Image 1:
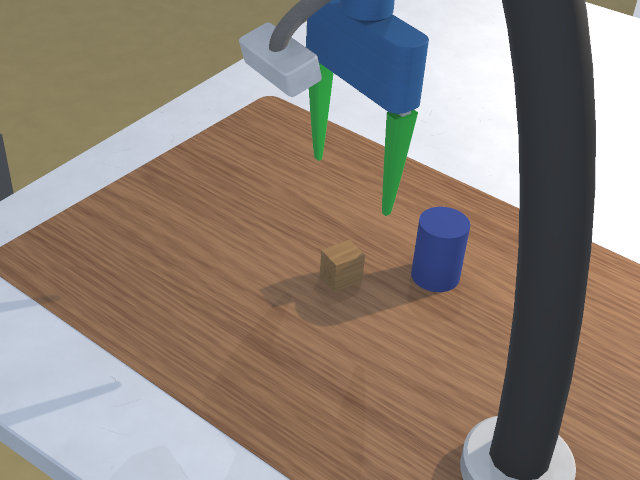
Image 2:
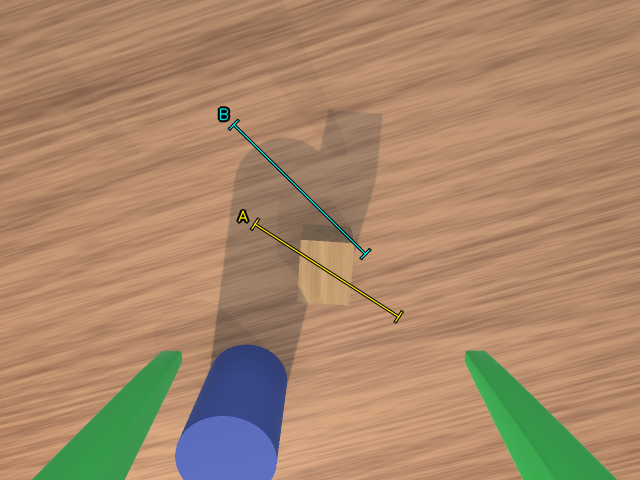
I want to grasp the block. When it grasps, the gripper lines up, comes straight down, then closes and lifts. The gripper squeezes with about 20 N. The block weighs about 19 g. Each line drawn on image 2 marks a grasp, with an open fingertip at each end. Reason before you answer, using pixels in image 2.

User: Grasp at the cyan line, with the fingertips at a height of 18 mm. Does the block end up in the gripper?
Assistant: Open fingertips: [233, 124] and [365, 254]
Way in: clear.
The fingers overlap it by 17 mm from their tips.
They only catch its edge, so the first finger pushes it aside.
Answer: No.
